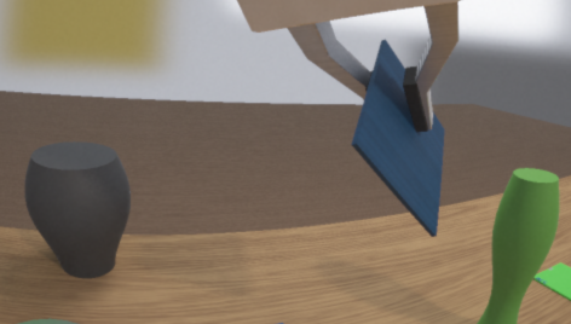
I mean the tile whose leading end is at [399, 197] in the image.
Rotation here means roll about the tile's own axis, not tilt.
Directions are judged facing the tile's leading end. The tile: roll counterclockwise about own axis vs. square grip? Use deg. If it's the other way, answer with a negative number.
+17
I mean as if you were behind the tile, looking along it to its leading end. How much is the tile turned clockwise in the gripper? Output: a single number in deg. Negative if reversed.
+17
